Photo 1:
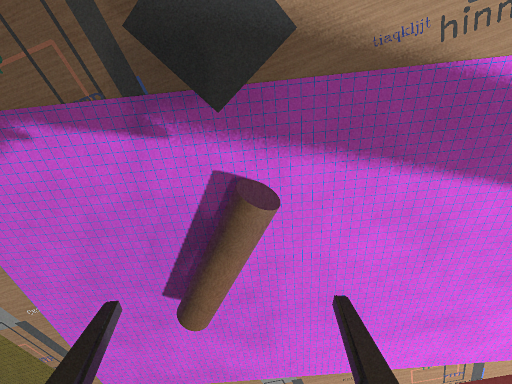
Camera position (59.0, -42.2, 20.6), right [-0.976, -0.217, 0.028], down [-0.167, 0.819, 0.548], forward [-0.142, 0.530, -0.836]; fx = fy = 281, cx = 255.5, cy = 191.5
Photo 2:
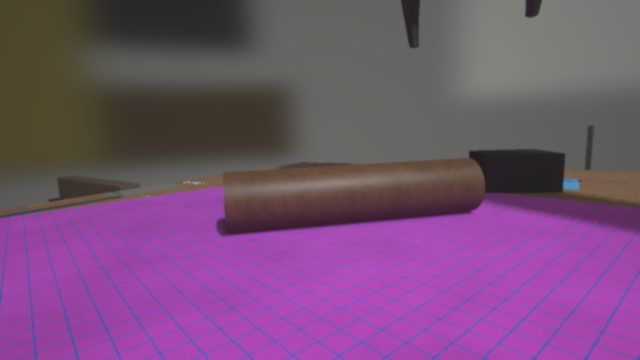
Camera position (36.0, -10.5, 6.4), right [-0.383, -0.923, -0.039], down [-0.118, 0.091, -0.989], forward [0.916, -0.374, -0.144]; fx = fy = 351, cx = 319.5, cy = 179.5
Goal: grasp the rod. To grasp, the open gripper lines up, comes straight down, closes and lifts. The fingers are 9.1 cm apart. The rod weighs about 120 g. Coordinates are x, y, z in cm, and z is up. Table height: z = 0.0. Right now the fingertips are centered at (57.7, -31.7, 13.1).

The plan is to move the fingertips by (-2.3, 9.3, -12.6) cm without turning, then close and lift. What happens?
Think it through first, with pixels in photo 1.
Open fingertips: (196, 251) and (288, 249)
Their height above the table: 0.5 cm
Way in: clear.
The fingers overlap it by 3.4 cm from their tips.
Width at the pads: 4.4 cm
Once gripped, the pads press on it about 25° from head-on.
Weight: about 120 g
Center of mass: (221, 263), 0.2 cm horizontally from the middle of where it's gripped
The pads can hold that.
Answer: It's held firmly, and lifts cleanly.

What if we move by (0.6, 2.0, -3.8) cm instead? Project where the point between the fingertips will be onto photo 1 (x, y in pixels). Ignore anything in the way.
(215, 264)

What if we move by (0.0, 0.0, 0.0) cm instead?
(228, 301)
